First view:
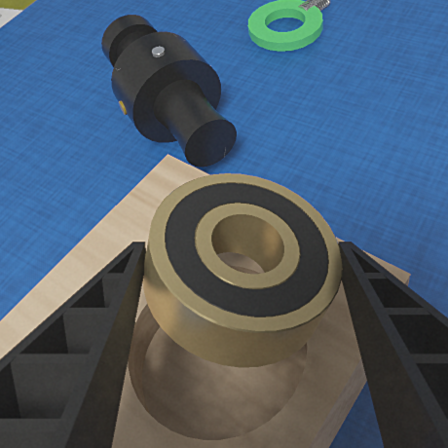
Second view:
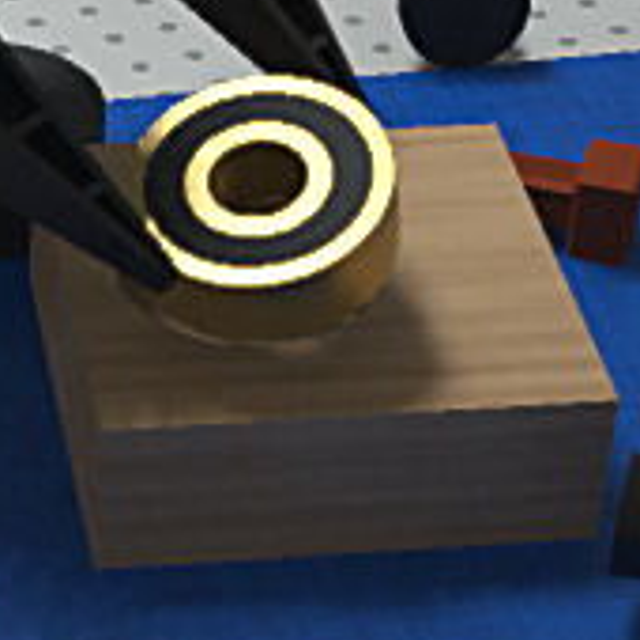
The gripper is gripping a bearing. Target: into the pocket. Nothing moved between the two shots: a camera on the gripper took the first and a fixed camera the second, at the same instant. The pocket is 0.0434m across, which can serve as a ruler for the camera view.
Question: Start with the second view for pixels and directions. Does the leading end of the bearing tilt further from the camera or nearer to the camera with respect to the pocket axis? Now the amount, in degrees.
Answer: 17.7° further
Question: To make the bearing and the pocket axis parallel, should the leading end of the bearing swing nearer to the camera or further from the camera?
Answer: Nearer
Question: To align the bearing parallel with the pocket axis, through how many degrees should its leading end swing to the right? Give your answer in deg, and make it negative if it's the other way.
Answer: -8.5
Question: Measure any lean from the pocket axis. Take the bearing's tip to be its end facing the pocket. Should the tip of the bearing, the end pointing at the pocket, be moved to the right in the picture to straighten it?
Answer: No
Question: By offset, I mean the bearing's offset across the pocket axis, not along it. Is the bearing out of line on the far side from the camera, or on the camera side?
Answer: On the camera side, 10.6 mm.
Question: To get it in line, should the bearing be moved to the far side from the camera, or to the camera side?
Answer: To the far side from the camera, 10.6 mm.
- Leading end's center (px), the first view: (234, 280)
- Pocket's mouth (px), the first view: (216, 343)
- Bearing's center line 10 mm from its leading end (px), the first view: (243, 254)
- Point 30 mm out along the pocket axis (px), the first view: (194, 280)
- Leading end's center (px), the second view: (267, 237)
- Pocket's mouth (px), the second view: (246, 269)
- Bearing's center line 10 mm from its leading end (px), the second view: (260, 196)
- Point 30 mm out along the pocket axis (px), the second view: (258, 110)
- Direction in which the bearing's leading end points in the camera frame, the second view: [0.17, 0.56, 0.81]
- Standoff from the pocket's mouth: 13.3 mm
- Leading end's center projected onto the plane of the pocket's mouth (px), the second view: (261, 306)
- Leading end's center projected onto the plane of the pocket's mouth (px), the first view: (240, 307)
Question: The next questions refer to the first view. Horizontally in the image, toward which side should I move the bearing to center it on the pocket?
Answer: The left.
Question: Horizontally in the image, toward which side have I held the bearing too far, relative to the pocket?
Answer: The right.
